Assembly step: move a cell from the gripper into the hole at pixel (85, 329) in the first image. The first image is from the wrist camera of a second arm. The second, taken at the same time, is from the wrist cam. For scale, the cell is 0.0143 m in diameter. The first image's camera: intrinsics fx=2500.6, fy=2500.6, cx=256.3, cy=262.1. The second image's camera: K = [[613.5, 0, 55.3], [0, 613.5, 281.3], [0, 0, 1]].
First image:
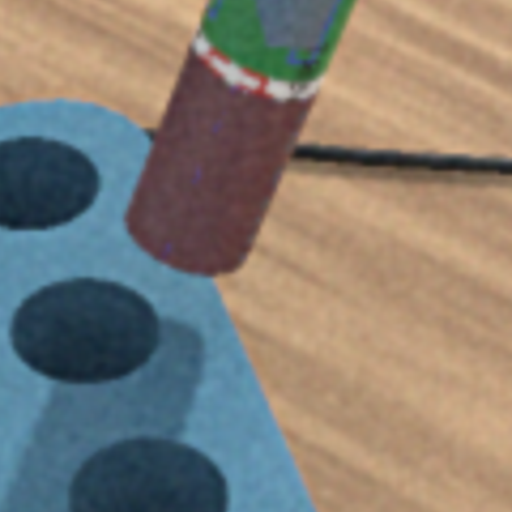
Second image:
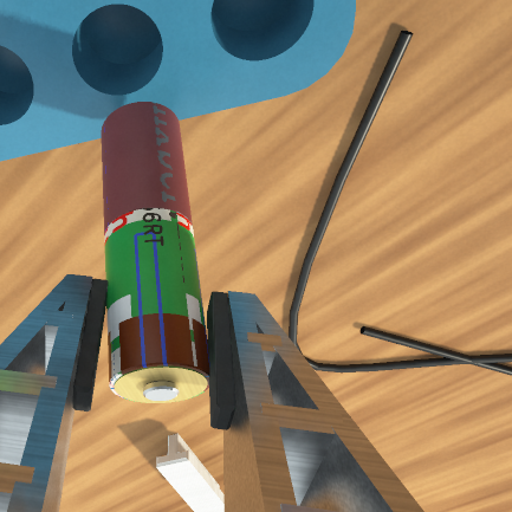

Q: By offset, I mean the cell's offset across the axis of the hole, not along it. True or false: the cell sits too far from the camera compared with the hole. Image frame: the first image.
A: True
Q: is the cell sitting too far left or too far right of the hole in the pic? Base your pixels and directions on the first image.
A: too far right
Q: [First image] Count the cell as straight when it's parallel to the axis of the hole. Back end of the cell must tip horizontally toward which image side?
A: Left
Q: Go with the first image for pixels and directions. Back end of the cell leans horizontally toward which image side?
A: Right
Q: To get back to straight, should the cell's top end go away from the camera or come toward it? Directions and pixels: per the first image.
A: Toward
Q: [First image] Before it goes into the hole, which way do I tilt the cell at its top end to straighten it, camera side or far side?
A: Camera side
